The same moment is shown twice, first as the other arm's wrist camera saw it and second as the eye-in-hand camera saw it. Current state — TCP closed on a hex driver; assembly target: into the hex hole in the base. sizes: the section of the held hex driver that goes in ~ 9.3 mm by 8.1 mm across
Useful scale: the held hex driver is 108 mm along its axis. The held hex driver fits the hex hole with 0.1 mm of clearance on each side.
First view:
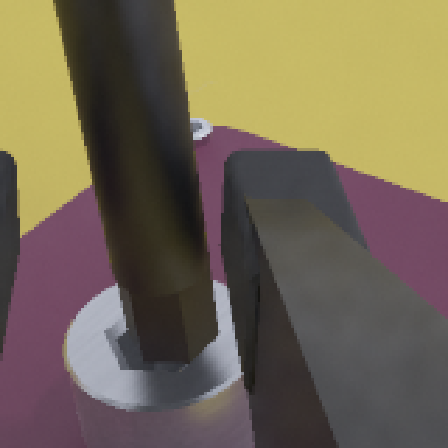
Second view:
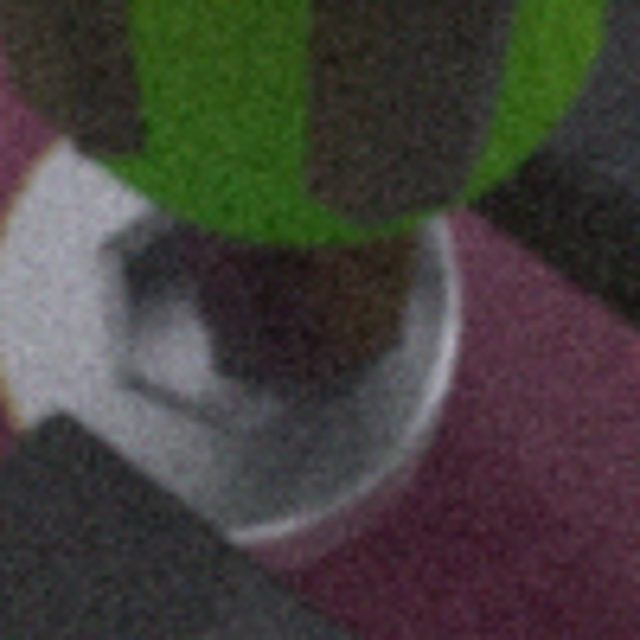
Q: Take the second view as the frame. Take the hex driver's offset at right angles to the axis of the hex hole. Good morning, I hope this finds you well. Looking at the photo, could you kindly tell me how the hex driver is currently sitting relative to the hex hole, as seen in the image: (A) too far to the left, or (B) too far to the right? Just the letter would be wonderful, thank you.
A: B
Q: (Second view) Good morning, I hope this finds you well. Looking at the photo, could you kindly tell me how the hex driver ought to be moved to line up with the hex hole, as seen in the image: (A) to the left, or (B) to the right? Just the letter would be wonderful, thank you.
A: A
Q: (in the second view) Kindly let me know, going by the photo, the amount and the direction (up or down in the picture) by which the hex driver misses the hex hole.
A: Down, 0.7 mm
